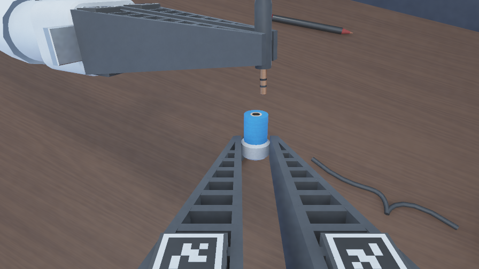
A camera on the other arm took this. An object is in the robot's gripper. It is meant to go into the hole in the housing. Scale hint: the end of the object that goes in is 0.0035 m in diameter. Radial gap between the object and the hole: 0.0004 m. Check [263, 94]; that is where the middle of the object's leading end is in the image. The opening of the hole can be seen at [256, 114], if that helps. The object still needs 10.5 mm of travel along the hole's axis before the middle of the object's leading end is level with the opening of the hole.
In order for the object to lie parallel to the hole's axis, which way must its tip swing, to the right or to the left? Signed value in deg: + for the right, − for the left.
-1.8
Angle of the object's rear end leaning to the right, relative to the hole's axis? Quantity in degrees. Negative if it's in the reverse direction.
-1.8
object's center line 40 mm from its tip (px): [263, 11]
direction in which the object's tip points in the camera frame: [0.03, 0.91, 0.42]
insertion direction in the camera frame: [0.00, 0.91, 0.42]
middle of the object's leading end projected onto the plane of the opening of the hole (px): [262, 113]
